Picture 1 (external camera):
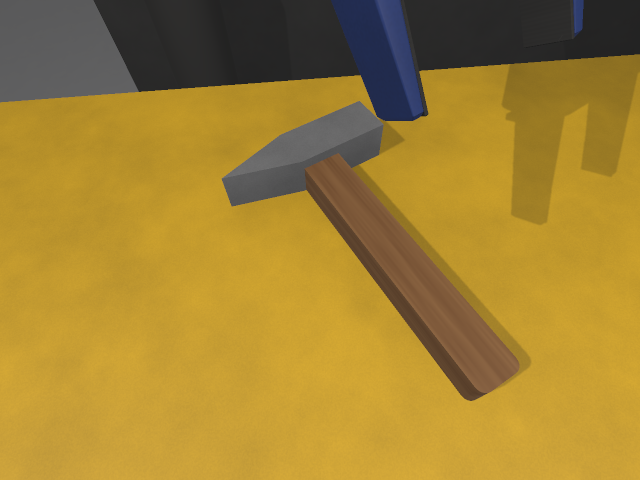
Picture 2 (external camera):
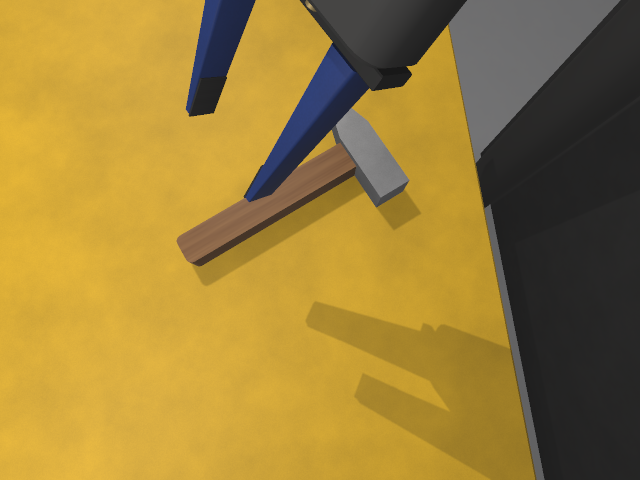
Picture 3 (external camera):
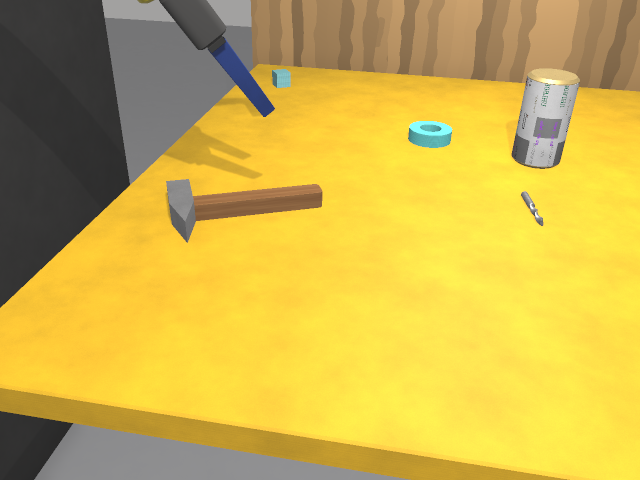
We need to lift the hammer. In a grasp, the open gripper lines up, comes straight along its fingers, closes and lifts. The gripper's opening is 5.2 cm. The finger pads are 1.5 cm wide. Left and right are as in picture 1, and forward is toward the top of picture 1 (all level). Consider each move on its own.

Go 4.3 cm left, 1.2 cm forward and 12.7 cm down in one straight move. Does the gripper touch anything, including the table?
Yes.

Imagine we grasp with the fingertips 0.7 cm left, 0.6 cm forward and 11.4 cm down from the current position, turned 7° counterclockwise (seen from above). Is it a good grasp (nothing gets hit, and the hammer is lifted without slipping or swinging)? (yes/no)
no
